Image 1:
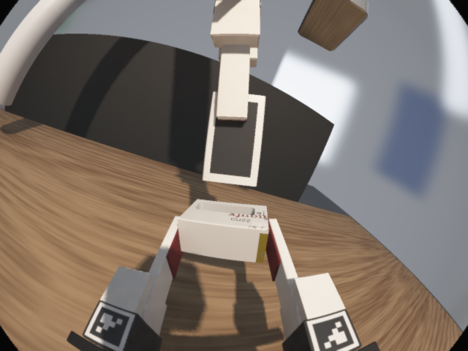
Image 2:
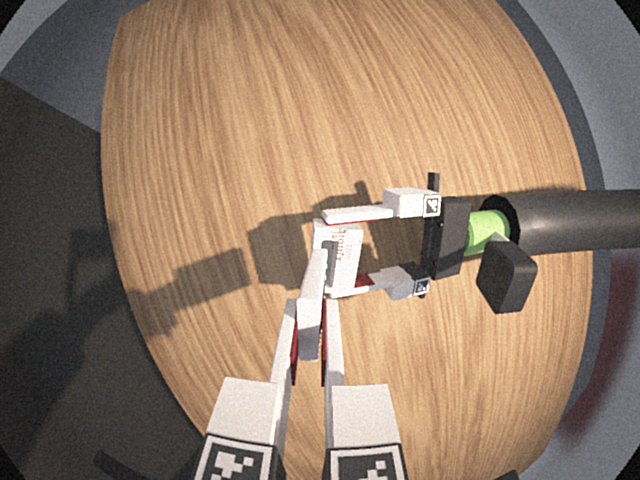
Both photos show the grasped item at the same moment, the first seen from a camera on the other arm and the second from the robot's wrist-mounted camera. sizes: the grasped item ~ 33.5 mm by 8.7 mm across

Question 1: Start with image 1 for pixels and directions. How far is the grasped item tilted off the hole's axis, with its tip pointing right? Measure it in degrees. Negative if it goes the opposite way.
-4

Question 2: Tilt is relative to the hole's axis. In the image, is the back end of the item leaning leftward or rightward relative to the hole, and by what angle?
Rightward, 4°

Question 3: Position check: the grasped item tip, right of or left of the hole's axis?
Right

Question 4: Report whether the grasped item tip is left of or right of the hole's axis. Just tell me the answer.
Right

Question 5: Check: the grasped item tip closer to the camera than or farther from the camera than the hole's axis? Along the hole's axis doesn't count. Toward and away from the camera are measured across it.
Farther

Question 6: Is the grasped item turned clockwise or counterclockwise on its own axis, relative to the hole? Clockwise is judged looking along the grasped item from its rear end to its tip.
Counterclockwise

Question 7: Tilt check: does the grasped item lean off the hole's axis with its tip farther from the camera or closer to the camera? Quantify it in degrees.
Closer, 7°
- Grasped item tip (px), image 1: (229, 182)
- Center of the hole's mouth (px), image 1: (225, 208)
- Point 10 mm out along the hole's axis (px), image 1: (225, 193)
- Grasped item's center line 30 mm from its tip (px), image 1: (234, 135)
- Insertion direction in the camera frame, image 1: [-0.05, 0.98, 0.22]
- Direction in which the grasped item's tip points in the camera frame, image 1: [-0.11, 0.99, 0.09]
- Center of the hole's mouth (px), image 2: (327, 265)
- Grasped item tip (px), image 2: (318, 274)
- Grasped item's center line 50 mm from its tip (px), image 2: (310, 324)
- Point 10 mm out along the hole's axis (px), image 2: (328, 272)
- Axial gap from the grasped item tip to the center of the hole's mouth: 15.0 mm
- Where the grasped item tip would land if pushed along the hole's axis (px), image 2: (317, 263)
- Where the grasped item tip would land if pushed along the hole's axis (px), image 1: (228, 204)
